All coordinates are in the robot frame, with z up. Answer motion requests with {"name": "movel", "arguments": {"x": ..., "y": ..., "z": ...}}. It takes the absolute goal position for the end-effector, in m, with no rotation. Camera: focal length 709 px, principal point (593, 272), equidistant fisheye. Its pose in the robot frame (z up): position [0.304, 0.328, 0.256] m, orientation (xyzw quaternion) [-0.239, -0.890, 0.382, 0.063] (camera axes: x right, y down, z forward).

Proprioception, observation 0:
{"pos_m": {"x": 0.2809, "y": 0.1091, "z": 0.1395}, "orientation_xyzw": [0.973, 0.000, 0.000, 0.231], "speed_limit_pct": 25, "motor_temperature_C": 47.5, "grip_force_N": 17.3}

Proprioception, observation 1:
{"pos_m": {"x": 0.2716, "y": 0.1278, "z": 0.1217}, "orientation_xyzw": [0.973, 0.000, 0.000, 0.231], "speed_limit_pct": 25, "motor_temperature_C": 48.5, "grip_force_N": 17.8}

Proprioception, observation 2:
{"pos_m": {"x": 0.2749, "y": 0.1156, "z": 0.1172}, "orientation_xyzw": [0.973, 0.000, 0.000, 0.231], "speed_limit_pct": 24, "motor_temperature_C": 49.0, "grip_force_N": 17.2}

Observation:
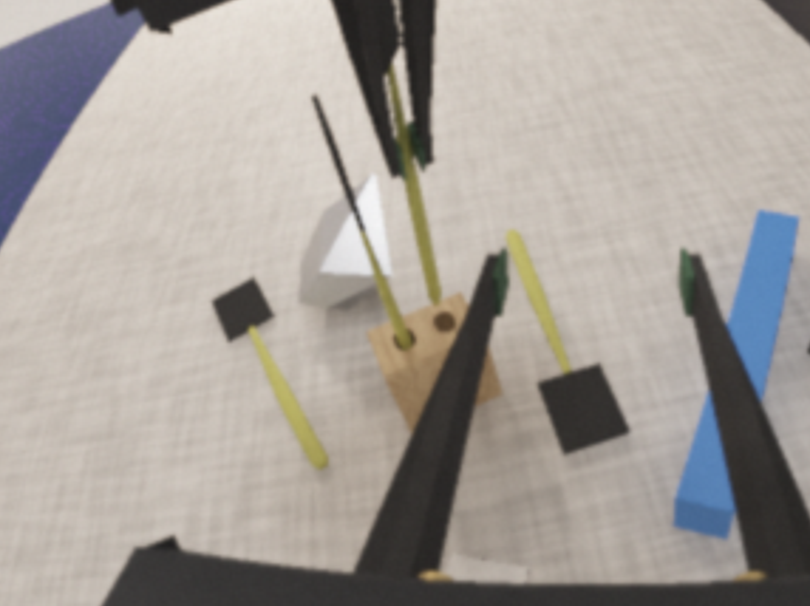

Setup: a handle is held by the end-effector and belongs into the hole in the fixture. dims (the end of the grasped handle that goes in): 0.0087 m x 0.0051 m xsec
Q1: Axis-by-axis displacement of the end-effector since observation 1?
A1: {"x": 0.0033, "y": -0.0122, "z": -0.0045}
